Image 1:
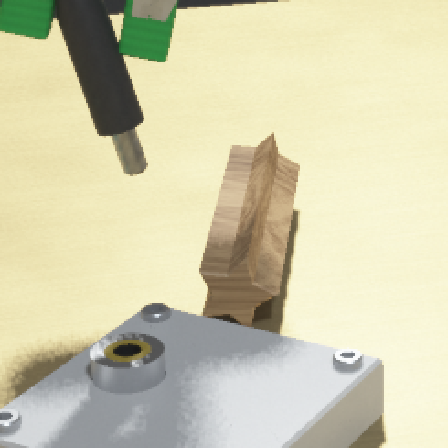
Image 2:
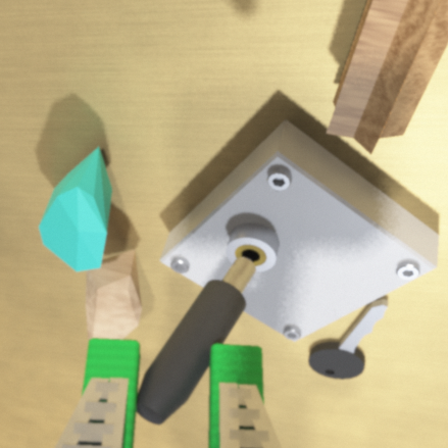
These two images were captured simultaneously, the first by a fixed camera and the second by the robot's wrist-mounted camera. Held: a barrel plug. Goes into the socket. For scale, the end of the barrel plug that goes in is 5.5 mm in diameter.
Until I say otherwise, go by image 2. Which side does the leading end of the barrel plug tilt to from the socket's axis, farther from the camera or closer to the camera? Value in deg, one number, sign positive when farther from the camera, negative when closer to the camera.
0

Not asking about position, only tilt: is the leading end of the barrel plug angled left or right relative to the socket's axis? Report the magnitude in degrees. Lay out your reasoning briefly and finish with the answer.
Leading end at x=246, y=263
30 mm back along its center line: x=183, y=359
If it were straight, that would be at x=218, y=373
The difference has a component of 36.6 px left
At about 4.8 px/mm, that's 36.6 / 4.8 = 7.6 mm
Its rear end leans asin(7.6 / 30) = 15° that way, so its leading end points right
So: Right, 15 degrees

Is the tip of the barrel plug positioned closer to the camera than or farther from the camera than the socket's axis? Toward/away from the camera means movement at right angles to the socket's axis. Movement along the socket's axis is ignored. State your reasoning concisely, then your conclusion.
Image 2: leading end at x=246, y=263, socket at x=250, y=255
Image 1: leading end at x=136, y=171, socket at x=127, y=350
Let g be the gap along the axis, d the offset away from image 2's camera, and s the offset to the right in image 2
s ≈ -0.4 mm
In image 2 it looks 2.0 mm out along the axis: 0.77 g + 0.64 d = 2.0
In image 1 it looks 37.7 mm out along the axis: 0.89 g - 0.46 d - 0.08 s = 37.7
Solving: g = 27.1 mm, d = -29.5 mm
So: Closer

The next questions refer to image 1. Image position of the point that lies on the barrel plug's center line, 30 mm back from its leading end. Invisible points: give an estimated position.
x=92, y=43

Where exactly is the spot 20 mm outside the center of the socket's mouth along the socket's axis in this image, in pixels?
x=121, y=262

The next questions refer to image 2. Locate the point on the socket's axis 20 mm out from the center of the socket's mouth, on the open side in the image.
x=236, y=309

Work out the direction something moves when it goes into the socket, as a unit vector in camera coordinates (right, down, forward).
[0.25, -0.83, 0.51]

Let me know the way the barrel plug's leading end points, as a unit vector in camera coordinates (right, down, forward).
[0.48, -0.73, 0.48]

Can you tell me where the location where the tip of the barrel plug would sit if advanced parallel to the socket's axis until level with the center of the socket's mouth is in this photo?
x=268, y=182

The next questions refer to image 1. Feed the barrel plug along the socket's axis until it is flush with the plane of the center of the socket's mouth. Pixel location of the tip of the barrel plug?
x=144, y=286
